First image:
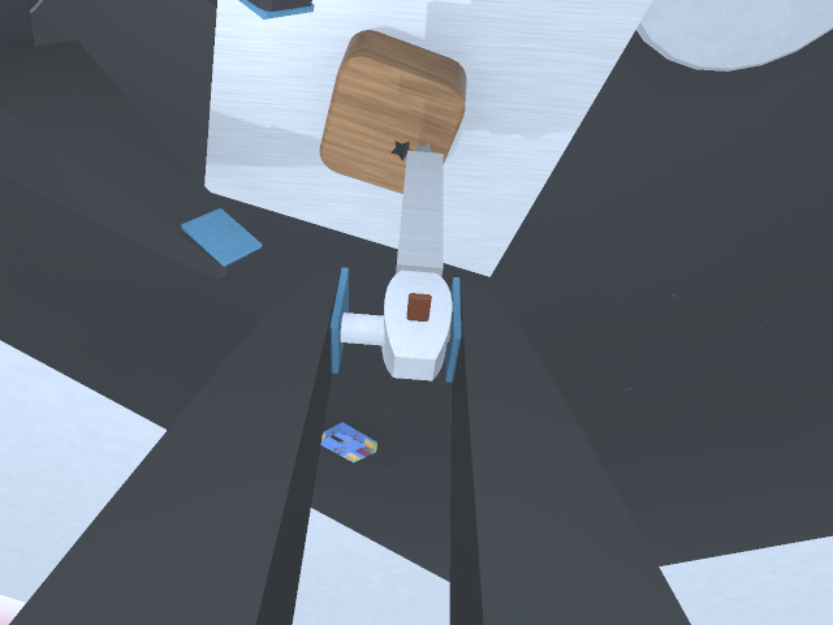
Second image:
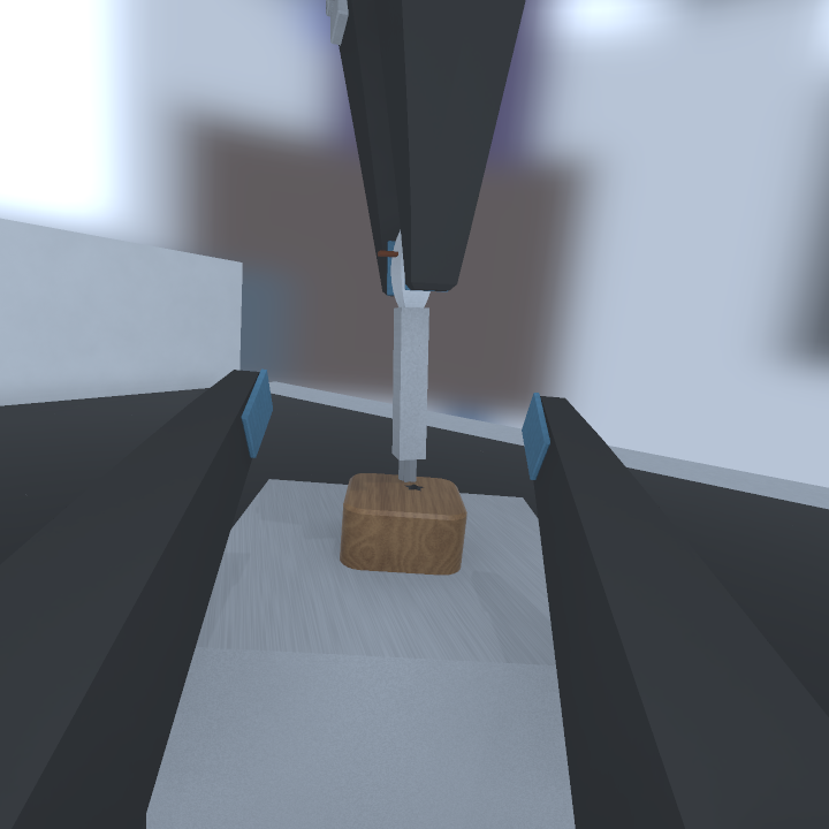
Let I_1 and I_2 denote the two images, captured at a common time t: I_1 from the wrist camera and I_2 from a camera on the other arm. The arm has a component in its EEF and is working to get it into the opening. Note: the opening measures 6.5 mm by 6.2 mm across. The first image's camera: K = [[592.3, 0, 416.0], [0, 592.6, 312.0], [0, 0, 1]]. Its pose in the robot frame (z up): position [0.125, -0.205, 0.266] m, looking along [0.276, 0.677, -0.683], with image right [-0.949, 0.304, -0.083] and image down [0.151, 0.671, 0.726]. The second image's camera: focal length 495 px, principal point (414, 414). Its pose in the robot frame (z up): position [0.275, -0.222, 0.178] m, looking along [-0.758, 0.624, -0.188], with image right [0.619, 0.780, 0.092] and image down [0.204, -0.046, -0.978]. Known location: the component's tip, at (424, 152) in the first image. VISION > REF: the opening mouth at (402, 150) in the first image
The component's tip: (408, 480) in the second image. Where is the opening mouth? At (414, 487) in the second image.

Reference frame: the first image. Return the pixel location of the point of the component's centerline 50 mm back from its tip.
(418, 272)
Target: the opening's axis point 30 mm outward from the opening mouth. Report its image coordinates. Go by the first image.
(389, 220)
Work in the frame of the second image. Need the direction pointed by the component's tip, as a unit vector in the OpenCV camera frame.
[-0.02, 0.99, 0.16]
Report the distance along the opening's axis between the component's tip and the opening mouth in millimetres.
0.3 mm
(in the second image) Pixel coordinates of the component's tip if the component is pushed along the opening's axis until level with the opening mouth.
(408, 480)
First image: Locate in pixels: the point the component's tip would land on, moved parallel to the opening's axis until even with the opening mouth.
(424, 151)
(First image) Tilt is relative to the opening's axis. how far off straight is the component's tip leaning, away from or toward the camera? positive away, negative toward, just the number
+3.8°
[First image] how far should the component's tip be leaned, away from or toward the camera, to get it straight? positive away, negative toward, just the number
-3.8°
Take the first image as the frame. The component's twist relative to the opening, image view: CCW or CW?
CCW
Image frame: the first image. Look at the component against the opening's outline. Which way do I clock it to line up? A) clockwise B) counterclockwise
A
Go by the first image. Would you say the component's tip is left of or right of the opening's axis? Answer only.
Right
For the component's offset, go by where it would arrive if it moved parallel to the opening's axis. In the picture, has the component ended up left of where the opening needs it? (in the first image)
No
